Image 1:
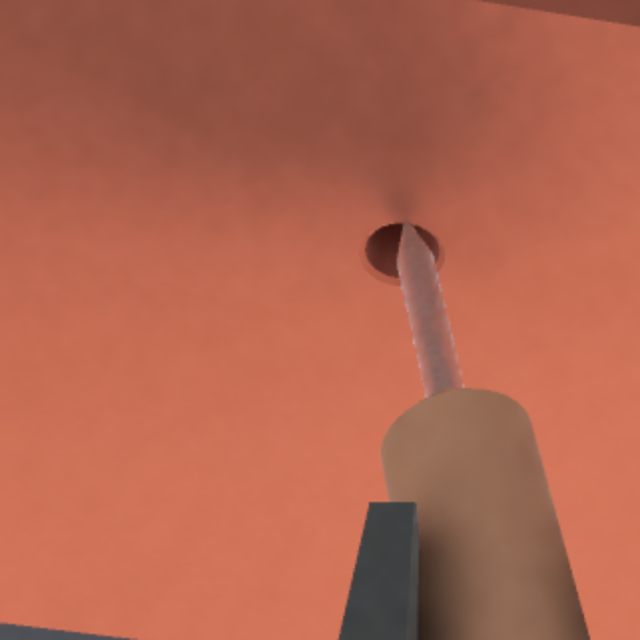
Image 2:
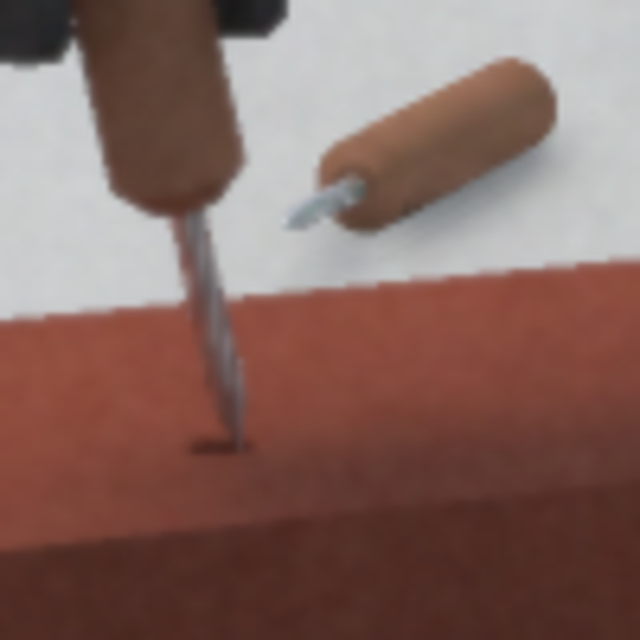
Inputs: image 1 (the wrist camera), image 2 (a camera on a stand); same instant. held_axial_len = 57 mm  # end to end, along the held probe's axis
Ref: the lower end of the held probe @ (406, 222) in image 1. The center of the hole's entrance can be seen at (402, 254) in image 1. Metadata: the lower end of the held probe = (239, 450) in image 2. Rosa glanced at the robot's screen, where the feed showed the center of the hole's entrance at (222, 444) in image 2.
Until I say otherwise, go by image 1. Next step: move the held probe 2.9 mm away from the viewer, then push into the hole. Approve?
Not yet. Swing the held probe's back end 12° to the left, pivoting on its tip. Then make that move, and guide it straight in.
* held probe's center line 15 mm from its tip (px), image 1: (447, 402)
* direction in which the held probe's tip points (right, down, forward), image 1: [-0.20, -0.56, 0.80]
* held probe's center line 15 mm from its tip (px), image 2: (188, 220)
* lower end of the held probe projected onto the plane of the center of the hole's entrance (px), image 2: (239, 453)
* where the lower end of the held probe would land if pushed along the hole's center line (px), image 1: (406, 220)
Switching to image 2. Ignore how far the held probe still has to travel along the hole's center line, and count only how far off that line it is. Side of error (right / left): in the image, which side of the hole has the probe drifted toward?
Right
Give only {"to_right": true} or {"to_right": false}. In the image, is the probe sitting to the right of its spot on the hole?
{"to_right": true}
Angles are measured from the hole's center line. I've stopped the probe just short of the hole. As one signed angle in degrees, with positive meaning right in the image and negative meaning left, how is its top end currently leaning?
-11°
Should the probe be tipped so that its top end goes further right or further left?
right
